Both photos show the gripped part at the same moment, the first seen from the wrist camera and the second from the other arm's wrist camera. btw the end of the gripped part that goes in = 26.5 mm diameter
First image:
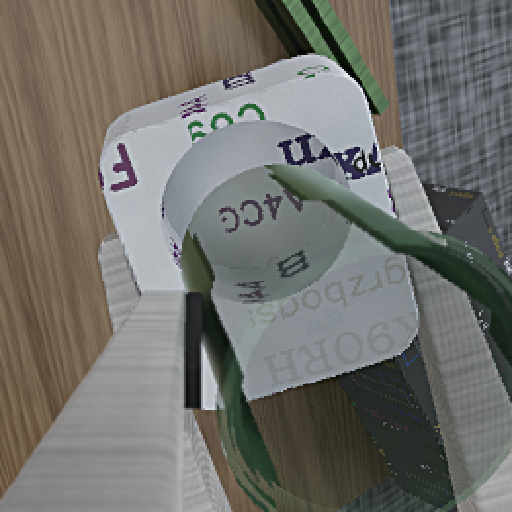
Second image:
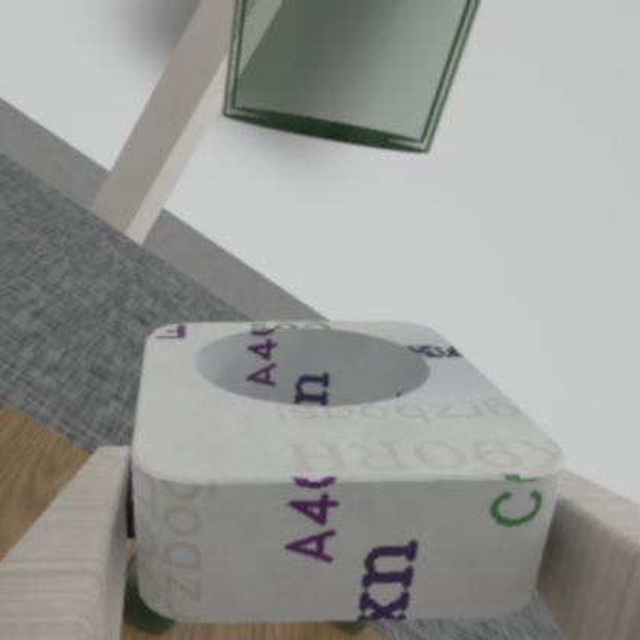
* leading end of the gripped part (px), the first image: [273, 257]
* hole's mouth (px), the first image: [257, 215]
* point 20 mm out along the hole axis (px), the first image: [269, 258]
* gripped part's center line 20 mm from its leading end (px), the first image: [319, 314]
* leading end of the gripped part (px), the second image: [324, 132]
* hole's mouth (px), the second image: [309, 361]
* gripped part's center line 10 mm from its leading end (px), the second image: [344, 42]
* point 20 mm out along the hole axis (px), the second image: [319, 212]
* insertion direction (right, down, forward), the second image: [0.01, 0.89, 0.46]
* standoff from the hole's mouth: 29.1 mm
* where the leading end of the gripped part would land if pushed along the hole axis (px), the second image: [309, 352]
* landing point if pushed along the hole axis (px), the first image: [254, 194]
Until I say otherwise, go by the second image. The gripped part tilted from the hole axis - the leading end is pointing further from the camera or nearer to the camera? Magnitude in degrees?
0 degrees
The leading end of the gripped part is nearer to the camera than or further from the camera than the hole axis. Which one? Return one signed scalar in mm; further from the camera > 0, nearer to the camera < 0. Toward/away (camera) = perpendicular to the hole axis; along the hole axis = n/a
3.7
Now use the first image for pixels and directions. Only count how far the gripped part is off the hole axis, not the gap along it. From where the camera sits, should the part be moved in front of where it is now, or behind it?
behind
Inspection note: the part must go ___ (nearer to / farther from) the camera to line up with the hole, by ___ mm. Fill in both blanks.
Farther from, 3.7 mm
